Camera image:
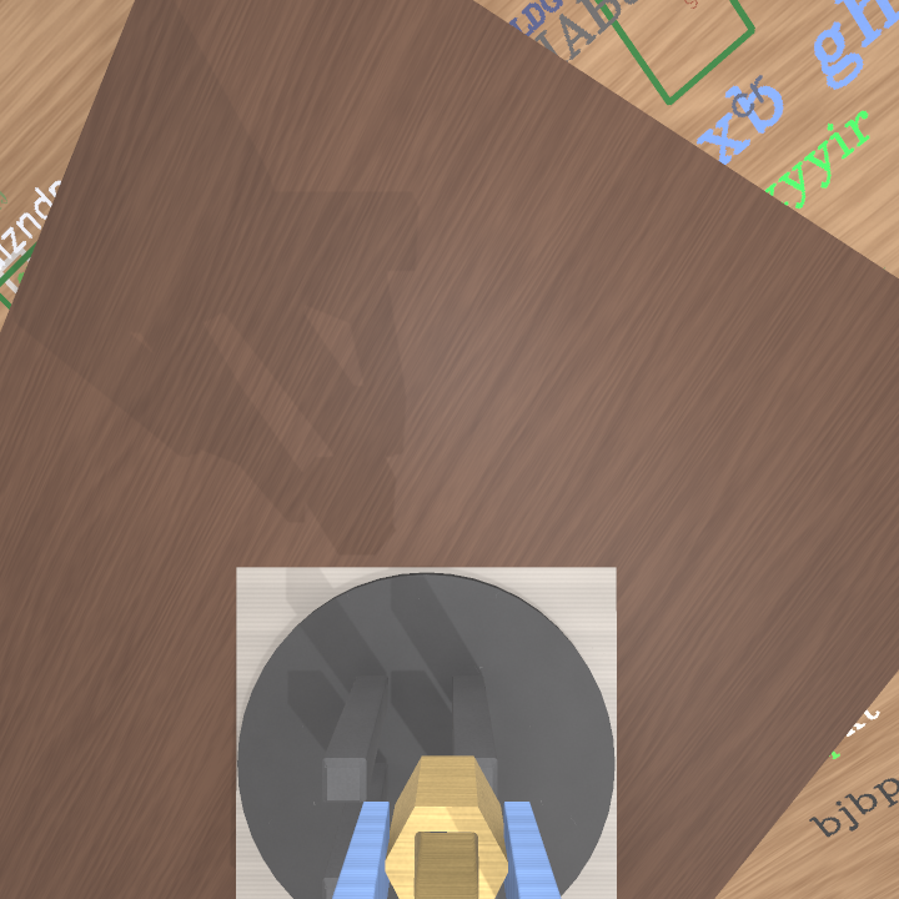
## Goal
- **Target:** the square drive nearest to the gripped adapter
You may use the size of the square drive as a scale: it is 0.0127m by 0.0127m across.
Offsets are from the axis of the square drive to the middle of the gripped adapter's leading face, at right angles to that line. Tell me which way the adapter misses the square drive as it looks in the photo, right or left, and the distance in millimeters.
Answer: Left, 7.7 millimeters
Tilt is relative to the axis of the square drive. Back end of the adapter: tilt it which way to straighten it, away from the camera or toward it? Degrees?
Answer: Away from the camera, 7.1°
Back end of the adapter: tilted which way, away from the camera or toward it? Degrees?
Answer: Toward the camera, 7.1°
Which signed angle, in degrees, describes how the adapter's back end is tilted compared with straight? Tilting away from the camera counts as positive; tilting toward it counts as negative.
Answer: -7.1°
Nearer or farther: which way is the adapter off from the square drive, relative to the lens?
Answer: Nearer
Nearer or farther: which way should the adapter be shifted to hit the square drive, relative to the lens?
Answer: Farther
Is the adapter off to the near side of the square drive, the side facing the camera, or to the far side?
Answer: near
